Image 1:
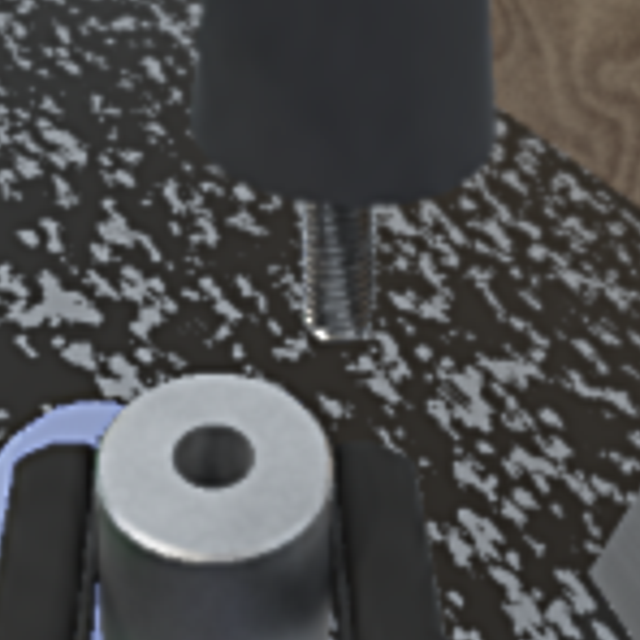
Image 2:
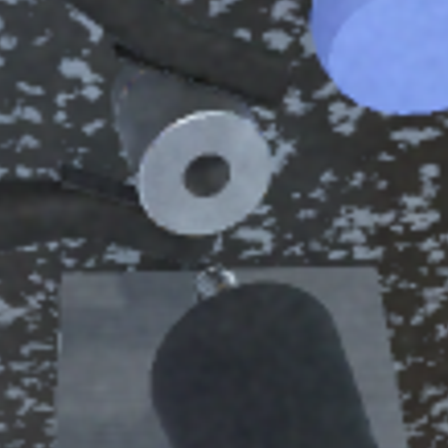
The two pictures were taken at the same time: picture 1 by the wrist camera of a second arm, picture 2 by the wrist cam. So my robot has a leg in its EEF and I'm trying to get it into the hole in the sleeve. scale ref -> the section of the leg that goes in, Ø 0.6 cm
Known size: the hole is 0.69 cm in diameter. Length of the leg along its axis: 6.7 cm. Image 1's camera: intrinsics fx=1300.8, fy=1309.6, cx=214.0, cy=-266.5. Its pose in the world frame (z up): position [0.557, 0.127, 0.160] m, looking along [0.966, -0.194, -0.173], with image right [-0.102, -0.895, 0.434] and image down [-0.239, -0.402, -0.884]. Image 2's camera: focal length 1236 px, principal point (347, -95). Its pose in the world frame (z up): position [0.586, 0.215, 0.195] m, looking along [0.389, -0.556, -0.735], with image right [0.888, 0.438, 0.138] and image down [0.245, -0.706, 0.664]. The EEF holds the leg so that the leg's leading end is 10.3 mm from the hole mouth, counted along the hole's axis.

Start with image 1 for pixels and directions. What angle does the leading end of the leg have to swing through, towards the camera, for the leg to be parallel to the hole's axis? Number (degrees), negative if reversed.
-0.1
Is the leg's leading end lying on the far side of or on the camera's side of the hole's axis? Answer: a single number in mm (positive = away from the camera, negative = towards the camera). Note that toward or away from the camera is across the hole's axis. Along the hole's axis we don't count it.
3.7
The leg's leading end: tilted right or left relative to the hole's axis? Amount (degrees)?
left, 0.4°
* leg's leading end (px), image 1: (336, 318)
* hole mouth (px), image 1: (213, 455)
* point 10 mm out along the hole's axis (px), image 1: (212, 350)
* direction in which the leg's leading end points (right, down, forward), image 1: [0.00, 0.97, 0.24]
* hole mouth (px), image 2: (207, 175)
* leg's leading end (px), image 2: (214, 283)
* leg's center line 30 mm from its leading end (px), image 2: (272, 433)
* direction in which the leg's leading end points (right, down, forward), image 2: [-0.32, -0.29, 0.90]
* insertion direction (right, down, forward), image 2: [-0.32, -0.28, 0.90]
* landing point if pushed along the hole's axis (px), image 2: (198, 243)
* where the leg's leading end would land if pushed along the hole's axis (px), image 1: (334, 425)
